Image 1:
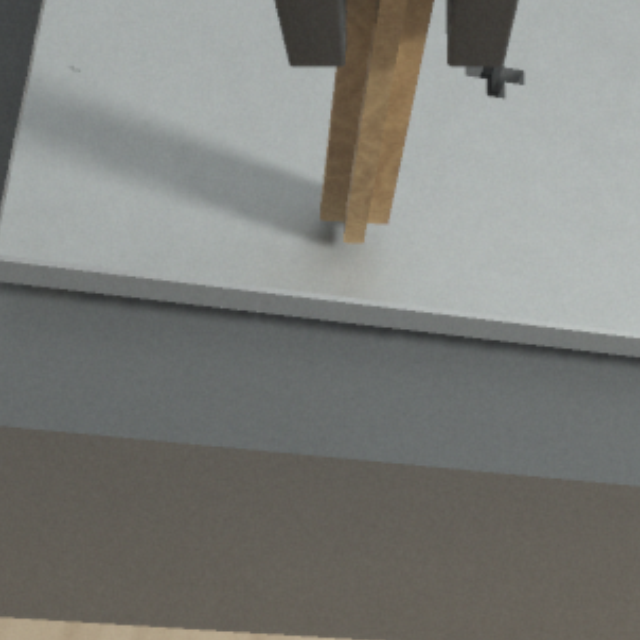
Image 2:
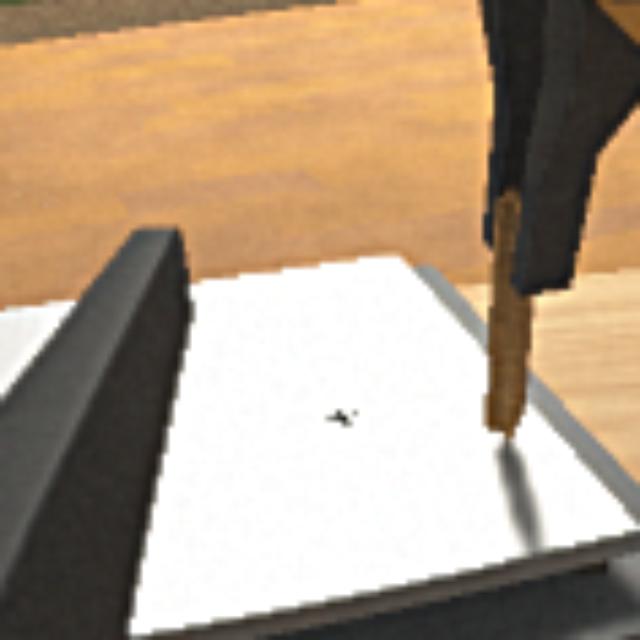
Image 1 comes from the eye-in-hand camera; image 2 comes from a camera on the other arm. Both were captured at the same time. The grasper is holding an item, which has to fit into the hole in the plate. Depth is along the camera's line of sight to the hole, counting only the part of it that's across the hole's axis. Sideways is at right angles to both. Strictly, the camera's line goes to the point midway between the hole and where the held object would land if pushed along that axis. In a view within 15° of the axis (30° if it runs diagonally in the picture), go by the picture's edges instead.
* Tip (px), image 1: (353, 216)
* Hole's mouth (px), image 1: (495, 73)
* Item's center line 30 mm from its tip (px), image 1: (385, 19)
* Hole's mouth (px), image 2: (342, 416)
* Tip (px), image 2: (502, 428)
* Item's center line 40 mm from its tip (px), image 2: (517, 223)
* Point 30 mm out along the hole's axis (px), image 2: (334, 261)
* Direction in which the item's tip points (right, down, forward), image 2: [-0.05, 0.90, 0.43]
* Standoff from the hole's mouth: 1.7 mm
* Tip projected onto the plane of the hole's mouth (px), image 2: (502, 437)
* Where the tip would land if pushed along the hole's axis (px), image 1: (350, 224)

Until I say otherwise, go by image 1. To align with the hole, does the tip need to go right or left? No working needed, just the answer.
Right

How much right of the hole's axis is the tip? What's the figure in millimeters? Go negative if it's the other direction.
-7.7

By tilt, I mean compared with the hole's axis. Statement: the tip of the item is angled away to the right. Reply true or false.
true

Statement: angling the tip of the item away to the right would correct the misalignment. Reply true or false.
false

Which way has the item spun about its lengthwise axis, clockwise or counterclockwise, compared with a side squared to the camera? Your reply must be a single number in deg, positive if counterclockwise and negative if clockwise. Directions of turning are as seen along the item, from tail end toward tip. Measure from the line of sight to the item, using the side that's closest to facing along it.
7

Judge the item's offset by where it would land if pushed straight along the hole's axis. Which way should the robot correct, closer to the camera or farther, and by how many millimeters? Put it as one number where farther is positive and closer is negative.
+28.5 mm

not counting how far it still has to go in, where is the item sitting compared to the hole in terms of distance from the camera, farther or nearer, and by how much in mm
nearer, 28.5 mm

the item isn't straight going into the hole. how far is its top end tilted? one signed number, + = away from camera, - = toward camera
-3°

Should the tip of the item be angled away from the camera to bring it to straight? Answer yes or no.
no

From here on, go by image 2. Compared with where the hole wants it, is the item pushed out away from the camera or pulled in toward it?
Pulled in
